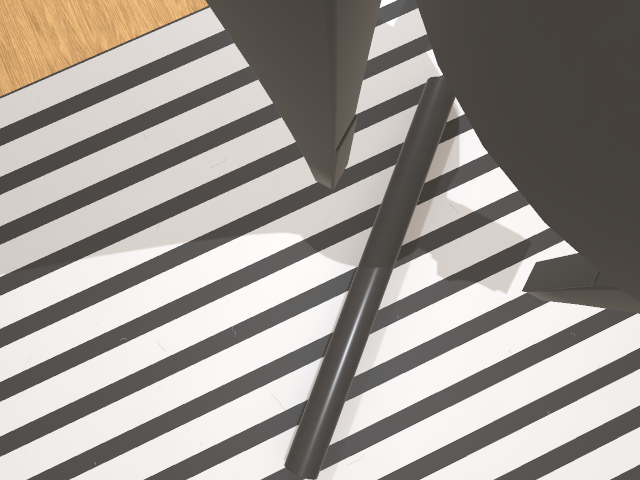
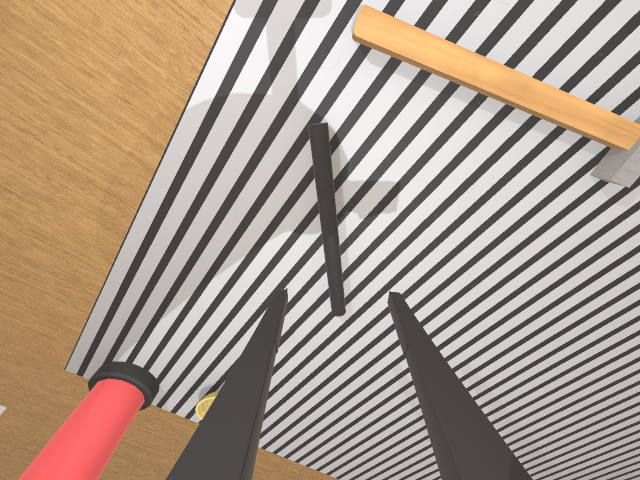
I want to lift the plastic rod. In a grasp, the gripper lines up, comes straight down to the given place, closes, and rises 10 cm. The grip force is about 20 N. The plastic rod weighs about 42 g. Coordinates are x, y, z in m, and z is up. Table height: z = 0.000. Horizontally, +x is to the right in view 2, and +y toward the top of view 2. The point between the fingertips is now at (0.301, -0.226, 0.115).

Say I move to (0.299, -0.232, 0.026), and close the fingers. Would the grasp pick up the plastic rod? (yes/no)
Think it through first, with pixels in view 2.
Open fingertips: (297, 240) and (365, 241)
Their height above the table: 0.026 m
Way in: clear.
Between the pads: nothing. They close 0.009 m short of it.
Answer: no

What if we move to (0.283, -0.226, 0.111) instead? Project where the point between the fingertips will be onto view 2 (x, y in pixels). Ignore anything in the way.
(310, 290)

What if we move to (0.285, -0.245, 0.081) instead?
(314, 286)

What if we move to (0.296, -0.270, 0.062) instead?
(328, 296)
